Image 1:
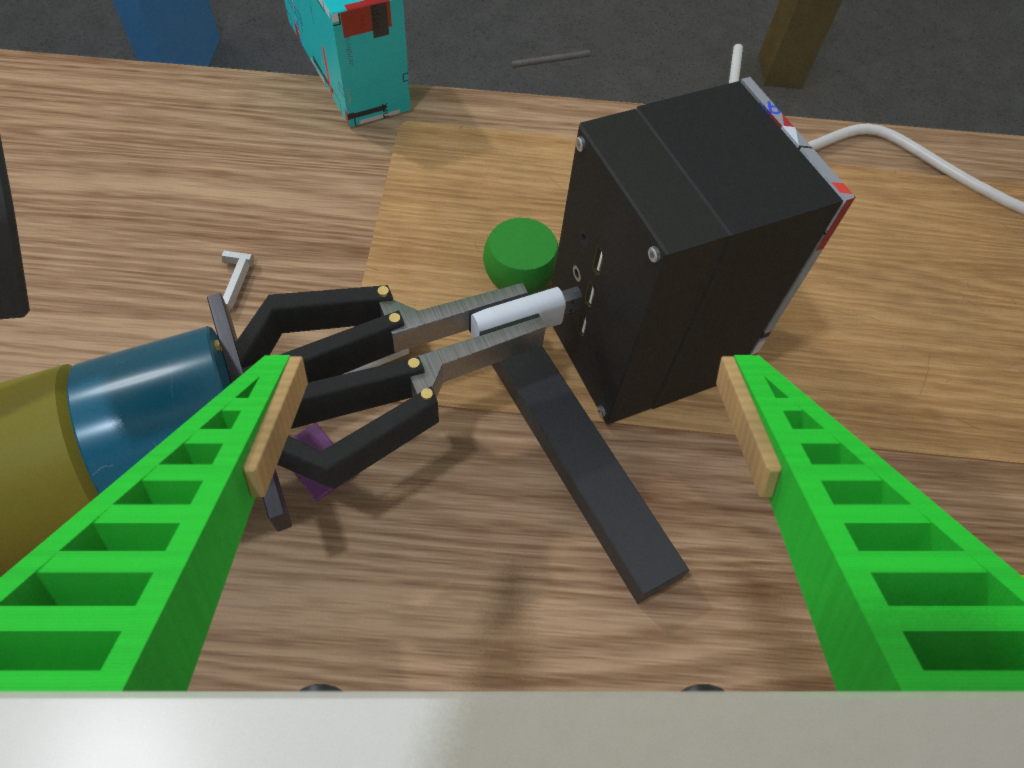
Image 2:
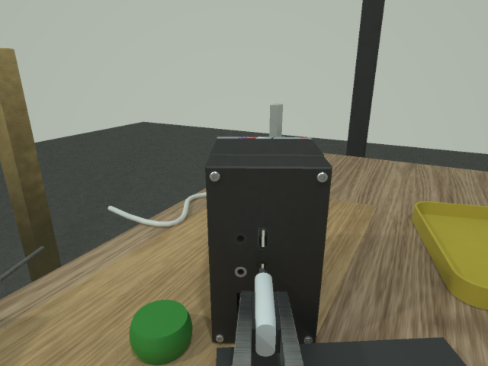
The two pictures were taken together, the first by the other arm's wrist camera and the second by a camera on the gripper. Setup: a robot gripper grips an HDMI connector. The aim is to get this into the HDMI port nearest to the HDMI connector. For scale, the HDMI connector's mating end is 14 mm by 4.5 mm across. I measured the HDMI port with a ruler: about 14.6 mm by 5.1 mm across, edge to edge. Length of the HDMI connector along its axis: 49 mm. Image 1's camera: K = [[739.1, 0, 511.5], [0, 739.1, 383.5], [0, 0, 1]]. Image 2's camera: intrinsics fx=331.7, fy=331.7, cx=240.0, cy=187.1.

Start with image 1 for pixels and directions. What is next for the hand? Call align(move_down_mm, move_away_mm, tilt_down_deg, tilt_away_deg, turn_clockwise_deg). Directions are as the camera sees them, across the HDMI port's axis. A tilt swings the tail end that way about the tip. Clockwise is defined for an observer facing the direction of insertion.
align(0.0, 0.0, 0, 0, 0)
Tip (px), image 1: (578, 299)
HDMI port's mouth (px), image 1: (589, 295)
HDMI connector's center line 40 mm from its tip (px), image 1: (494, 326)
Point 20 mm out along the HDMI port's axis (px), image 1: (549, 308)
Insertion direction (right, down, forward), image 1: [0.92, -0.31, 0.25]
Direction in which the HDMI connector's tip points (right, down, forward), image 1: [0.92, -0.31, 0.25]
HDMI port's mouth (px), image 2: (262, 272)
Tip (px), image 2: (262, 277)
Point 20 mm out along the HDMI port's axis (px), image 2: (263, 292)
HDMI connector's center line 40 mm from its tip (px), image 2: (265, 326)
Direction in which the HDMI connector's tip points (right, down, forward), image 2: [0.03, -0.34, 0.94]
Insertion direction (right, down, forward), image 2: [0.03, -0.34, 0.94]
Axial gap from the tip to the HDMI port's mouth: 5.9 mm
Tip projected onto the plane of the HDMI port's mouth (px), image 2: (262, 272)
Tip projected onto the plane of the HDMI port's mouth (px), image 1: (589, 295)
